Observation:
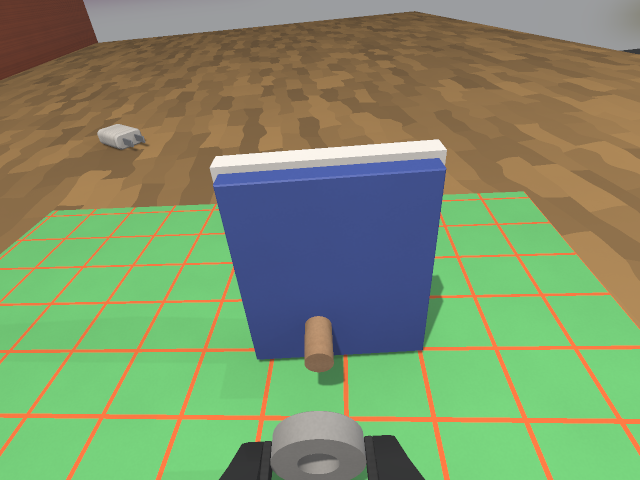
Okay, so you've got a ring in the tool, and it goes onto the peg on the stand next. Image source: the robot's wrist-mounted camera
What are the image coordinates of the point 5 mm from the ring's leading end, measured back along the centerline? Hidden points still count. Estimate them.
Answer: (318, 453)
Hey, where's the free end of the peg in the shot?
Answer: (319, 363)
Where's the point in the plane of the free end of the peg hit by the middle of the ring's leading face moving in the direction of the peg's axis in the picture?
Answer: (316, 364)
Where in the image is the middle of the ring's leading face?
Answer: (318, 435)
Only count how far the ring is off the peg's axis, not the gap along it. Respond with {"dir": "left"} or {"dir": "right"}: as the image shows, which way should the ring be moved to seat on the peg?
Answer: {"dir": "right"}
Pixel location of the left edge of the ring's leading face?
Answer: (273, 436)
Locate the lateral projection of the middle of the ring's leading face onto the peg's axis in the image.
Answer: (320, 433)
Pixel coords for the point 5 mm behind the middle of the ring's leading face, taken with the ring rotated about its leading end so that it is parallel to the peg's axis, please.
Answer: (318, 453)
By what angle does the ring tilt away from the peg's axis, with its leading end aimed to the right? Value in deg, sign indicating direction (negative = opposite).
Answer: 0
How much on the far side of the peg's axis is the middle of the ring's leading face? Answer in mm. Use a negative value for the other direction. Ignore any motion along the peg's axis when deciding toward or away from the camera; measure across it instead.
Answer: 1
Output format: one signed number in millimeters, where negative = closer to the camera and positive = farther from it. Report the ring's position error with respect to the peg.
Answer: 1
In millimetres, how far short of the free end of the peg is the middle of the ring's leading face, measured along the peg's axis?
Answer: 24 mm
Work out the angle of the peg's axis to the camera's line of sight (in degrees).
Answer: 53°
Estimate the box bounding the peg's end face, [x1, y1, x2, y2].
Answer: [304, 353, 333, 372]
